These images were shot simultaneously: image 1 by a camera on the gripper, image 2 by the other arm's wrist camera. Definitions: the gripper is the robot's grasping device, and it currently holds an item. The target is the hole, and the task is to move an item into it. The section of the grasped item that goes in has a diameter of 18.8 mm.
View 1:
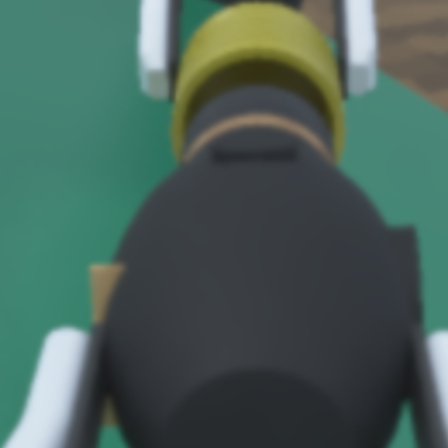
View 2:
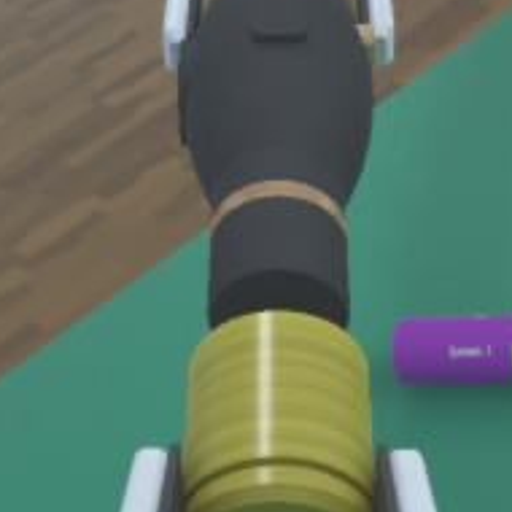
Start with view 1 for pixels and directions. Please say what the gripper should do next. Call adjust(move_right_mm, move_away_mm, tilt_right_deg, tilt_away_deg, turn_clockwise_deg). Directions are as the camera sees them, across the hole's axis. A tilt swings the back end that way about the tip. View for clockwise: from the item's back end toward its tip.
adjust(0.0, -0.3, 0, 0, 0)
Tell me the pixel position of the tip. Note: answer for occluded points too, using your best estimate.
(258, 158)
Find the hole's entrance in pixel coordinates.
(258, 132)
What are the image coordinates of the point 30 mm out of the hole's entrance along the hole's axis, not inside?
(257, 209)
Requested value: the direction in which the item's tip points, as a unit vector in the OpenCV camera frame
[0.02, -0.28, 0.96]
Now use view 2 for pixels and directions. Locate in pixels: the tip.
(278, 320)
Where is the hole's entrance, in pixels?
(278, 375)
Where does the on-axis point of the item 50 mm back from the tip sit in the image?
(278, 93)
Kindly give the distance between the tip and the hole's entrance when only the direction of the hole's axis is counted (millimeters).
10.1 mm
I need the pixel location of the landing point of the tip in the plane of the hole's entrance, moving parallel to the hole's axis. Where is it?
(278, 377)
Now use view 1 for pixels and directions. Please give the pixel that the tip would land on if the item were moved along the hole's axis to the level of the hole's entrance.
(258, 134)
